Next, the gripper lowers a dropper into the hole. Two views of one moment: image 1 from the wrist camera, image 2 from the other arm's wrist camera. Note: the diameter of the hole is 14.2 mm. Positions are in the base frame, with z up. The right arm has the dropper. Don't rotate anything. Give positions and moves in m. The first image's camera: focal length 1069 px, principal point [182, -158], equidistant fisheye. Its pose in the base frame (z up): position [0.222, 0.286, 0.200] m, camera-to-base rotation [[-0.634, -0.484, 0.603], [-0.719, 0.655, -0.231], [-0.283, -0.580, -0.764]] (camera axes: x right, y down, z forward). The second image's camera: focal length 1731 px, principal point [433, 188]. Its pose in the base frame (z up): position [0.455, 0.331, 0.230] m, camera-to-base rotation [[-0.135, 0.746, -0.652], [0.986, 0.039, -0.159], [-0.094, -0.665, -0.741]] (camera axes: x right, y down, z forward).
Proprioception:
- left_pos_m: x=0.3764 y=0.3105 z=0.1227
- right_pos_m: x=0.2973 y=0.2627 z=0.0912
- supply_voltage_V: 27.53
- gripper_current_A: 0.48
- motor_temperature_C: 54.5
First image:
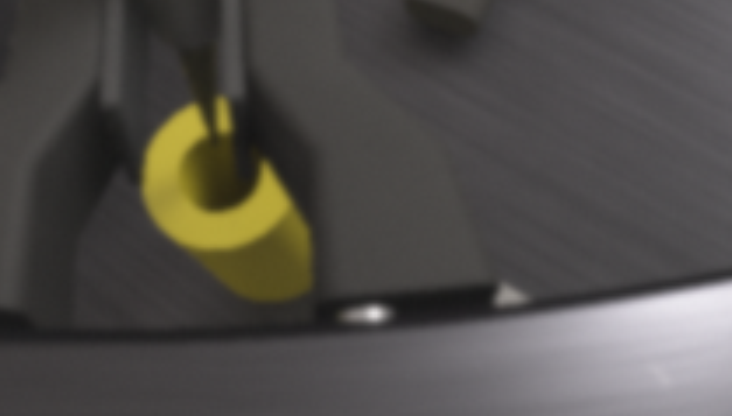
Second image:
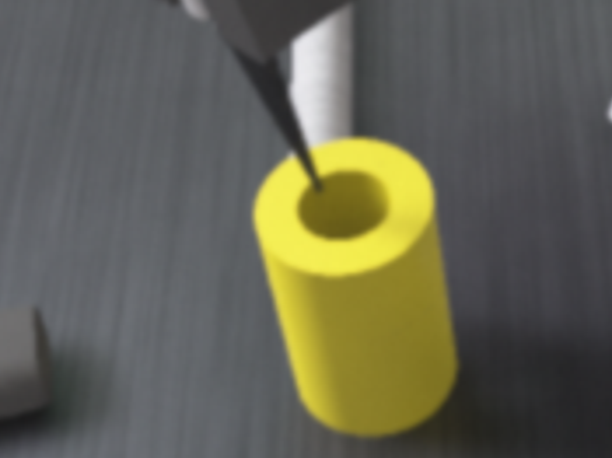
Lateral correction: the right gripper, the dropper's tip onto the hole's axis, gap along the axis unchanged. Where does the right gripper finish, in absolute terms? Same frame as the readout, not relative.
x=0.2954 y=0.2652 z=0.0912
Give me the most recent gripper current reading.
0.48 A
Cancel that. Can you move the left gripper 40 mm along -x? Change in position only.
x=-0.0400 y=0.0000 z=0.0000
